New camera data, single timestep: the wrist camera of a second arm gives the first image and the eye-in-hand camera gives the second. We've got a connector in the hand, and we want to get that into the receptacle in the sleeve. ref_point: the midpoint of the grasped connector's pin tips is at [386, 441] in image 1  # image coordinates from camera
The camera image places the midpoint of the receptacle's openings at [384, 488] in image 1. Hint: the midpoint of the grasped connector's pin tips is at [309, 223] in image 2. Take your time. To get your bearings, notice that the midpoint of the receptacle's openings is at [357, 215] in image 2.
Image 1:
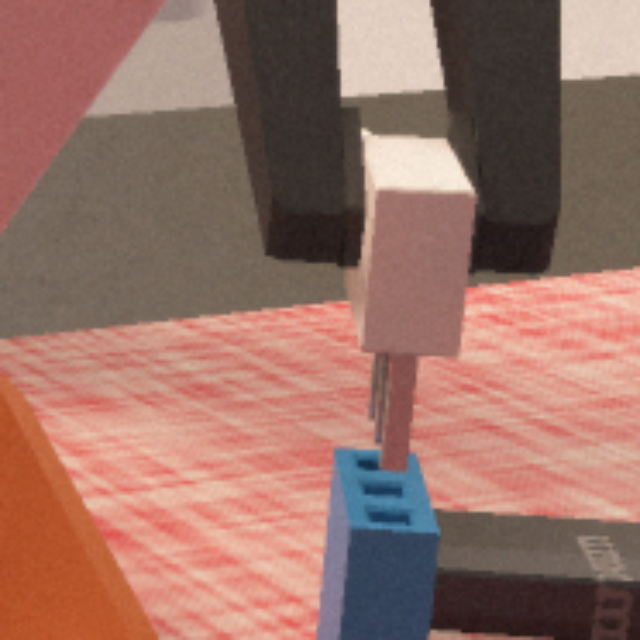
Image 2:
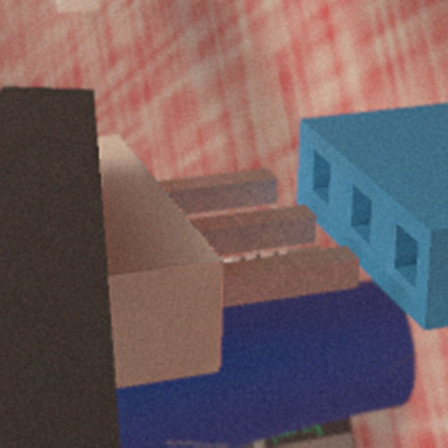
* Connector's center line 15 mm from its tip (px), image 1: [400, 300]
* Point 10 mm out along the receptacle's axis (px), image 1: [393, 395]
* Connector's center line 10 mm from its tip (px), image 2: [200, 237]
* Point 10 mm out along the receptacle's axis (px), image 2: [250, 230]
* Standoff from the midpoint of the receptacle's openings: 5 mm
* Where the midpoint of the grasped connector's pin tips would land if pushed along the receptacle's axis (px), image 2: [360, 216]
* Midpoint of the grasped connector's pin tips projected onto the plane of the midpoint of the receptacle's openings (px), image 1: [381, 486]
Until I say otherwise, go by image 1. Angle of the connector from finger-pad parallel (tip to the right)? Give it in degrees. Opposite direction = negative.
0
